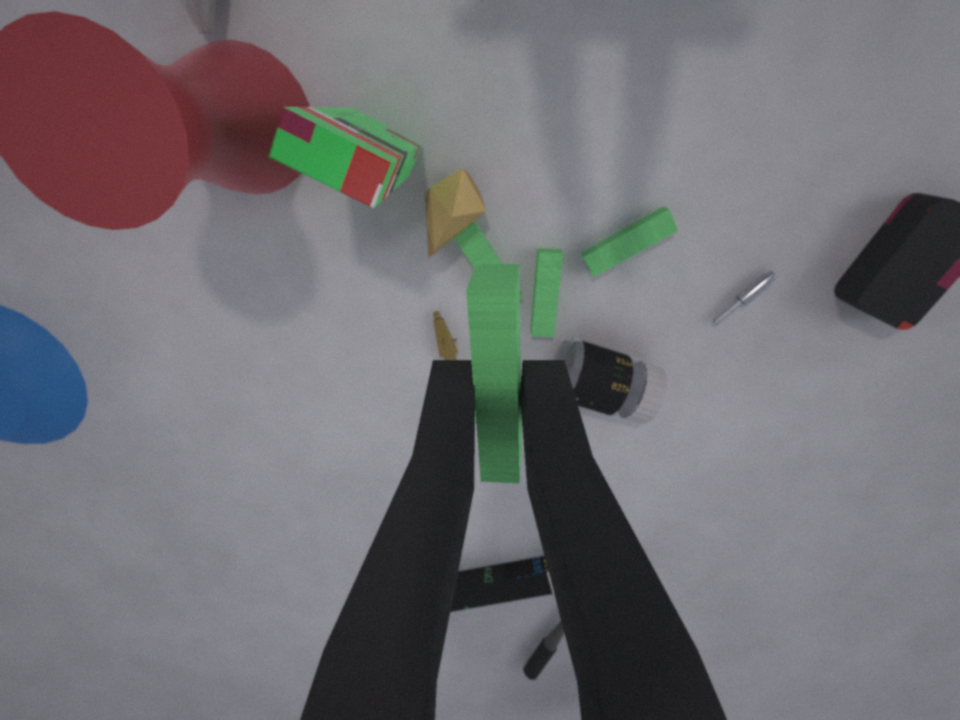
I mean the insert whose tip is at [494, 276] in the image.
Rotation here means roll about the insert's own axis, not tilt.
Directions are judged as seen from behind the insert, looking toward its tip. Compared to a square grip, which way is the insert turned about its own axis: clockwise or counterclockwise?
Counterclockwise
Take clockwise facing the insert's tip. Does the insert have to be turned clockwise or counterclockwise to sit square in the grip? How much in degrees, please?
6.7° counterclockwise
